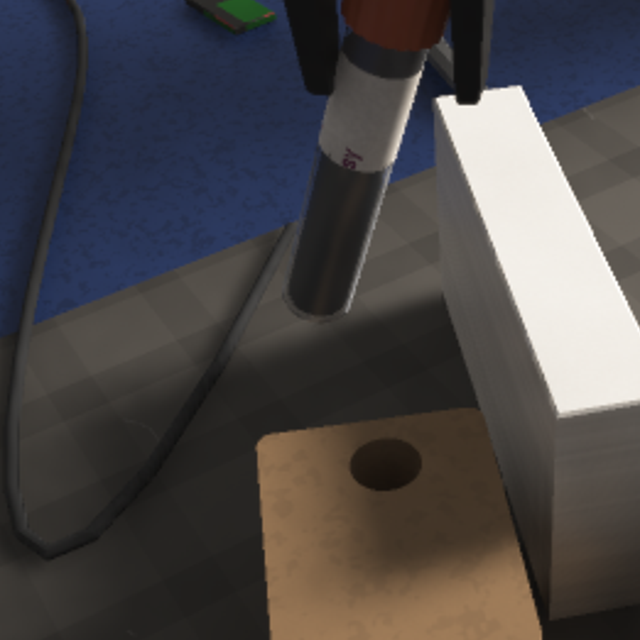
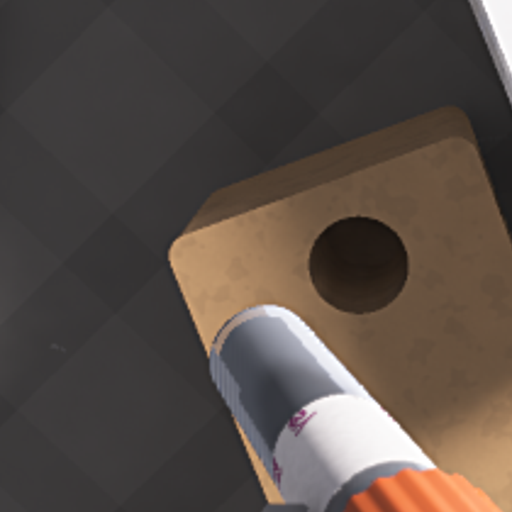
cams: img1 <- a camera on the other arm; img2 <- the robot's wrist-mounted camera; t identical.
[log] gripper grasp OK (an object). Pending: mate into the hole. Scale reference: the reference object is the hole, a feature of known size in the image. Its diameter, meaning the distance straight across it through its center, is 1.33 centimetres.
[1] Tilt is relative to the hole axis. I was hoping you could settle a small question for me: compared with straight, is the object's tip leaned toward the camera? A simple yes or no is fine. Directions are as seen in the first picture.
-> No

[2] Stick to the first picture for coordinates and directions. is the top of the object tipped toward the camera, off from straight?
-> yes

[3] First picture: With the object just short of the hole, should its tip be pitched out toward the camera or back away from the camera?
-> Out toward the camera

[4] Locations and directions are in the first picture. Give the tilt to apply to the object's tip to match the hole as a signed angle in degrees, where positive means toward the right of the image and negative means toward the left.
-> +16.5°

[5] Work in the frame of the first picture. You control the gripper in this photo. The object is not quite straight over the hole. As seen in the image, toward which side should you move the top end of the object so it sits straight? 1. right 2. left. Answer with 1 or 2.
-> 2

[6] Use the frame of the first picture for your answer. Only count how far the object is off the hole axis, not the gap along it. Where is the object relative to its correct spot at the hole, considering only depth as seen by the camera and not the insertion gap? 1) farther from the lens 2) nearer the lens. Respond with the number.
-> 1

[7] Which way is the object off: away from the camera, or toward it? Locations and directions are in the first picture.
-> away

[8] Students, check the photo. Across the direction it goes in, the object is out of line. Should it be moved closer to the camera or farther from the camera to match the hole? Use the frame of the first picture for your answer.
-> Closer

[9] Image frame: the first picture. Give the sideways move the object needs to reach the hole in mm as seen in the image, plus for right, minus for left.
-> +9 mm
